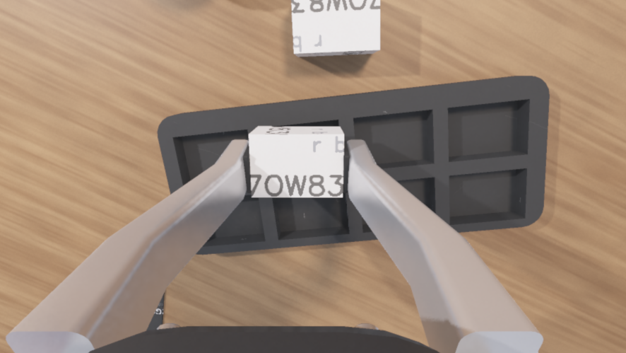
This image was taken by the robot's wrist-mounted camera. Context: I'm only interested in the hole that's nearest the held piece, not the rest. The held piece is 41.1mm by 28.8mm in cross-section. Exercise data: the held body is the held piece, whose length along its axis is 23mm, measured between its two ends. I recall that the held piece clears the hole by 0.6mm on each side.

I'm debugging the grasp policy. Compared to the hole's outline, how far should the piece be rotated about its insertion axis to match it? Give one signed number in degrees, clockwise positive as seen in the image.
-7°
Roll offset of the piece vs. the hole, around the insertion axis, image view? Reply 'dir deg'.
cw 7
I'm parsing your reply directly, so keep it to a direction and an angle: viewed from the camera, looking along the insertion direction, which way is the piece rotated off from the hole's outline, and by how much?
clockwise 7°
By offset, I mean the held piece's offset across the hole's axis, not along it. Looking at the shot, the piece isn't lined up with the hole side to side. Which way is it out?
Left
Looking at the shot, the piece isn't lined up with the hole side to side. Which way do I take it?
Right
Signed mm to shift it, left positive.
-1.1 mm
